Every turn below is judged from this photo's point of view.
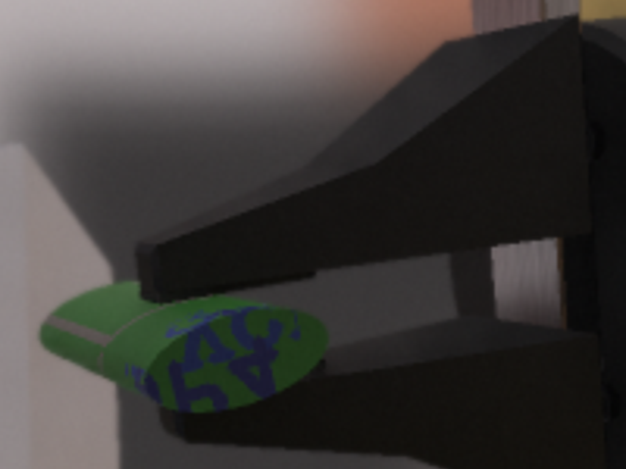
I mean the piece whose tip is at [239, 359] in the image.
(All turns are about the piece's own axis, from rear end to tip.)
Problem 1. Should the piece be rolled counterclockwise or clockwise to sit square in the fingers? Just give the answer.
Clockwise
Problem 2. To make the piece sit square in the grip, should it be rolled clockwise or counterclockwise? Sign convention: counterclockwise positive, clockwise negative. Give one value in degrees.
-5.8
